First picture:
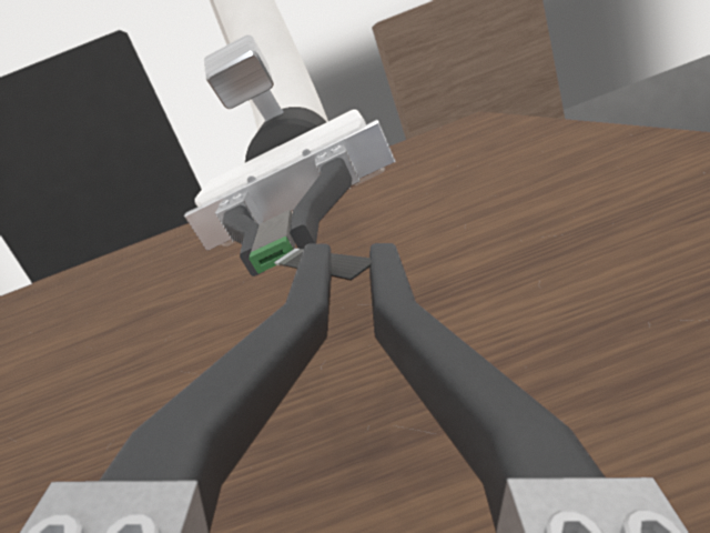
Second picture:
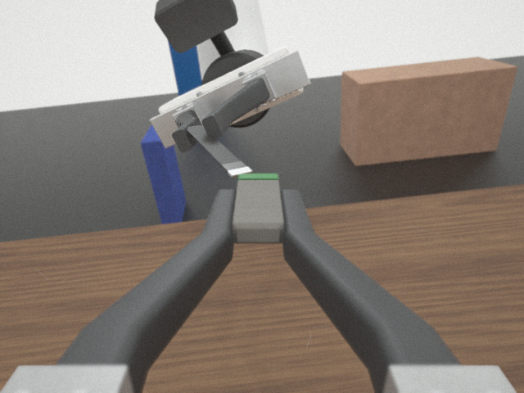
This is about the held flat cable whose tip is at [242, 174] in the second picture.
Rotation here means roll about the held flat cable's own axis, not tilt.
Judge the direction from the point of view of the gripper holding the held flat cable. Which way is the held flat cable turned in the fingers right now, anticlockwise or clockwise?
anticlockwise
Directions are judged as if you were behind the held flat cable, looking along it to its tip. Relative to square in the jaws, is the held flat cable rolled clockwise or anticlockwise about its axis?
anticlockwise
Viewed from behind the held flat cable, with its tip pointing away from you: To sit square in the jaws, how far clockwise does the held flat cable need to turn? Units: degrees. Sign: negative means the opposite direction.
31
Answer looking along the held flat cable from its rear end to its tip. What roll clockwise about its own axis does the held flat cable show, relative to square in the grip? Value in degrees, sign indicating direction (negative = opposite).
-31
